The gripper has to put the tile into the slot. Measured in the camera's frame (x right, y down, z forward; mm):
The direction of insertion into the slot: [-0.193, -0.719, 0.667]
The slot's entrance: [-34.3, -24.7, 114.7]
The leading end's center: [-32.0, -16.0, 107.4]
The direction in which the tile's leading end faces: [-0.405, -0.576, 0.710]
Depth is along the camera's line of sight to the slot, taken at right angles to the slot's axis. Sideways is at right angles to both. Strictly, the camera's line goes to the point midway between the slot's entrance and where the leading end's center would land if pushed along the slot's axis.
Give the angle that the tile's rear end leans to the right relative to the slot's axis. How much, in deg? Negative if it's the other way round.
11
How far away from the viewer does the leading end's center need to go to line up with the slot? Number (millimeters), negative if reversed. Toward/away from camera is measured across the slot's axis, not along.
-0.5
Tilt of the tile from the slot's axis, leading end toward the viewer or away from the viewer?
away
